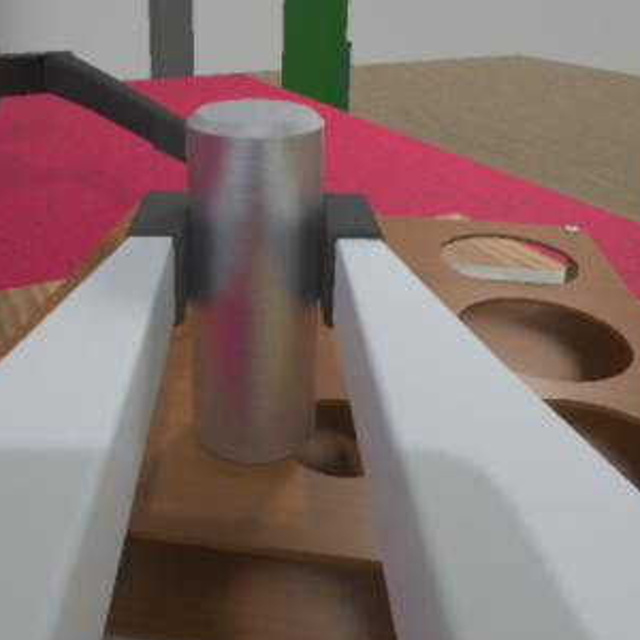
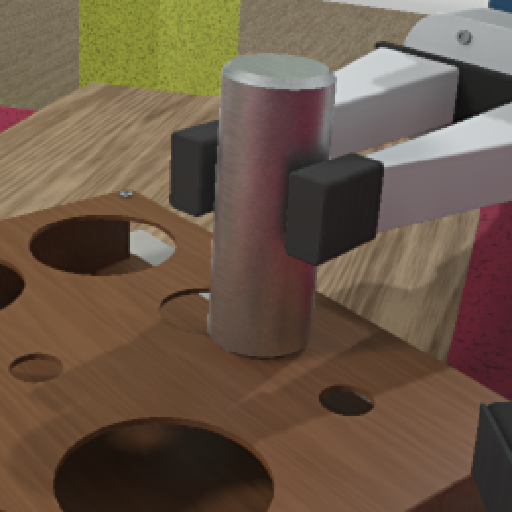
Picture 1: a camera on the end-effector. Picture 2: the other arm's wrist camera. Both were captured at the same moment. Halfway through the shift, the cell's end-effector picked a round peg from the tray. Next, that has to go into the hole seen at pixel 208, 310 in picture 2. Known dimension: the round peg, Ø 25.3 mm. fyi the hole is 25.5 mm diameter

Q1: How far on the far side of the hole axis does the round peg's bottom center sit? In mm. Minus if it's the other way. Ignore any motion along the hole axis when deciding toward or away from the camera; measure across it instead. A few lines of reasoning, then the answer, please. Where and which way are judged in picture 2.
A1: Picture 2: bottom at [258, 337], hole at [208, 310]
Picture 1: bottom at [253, 429], hole at [339, 435]
Let g be the gap along the axis, d the offset away from picture 2's camera, and s the offset to the right in picture 2
s ≈ 12.9 mm
In picture 2 it looks -5.9 mm out along the axis: 0.88 g + 0.47 d - 0.01 s = -5.9
In picture 1 it looks -0.7 mm out along the axis: 0.8 g - 0.39 d - 0.45 s = -0.7
Solving: g = 0.2 mm, d = -12.7 mm
=> -12.7
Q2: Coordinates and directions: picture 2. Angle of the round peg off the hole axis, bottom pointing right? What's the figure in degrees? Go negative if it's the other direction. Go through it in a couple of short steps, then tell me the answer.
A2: Bottom at [258, 337]
50 mm back along its center line: [273, 142]
If it were straight, that would be at [272, 142]
The difference has a component of 1.0 px right
At about 4.47 px/mm, that's 1.0 / 4.47 = 0.2 mm
Its top leans asin(0.2 / 50) = 0° that way
=> 0
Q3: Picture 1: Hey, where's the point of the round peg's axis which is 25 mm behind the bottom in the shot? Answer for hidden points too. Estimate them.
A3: [254, 322]
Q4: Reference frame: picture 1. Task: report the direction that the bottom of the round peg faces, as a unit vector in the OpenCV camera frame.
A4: [0.00, 0.96, 0.28]
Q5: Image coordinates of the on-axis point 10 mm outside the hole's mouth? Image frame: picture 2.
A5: [210, 275]
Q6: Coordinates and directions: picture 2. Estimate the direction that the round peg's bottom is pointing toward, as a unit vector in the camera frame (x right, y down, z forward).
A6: [-0.04, 0.87, 0.48]
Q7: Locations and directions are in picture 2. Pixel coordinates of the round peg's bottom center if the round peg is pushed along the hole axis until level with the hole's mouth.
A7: [258, 338]
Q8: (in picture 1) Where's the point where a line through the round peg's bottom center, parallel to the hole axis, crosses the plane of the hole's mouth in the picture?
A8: [253, 430]
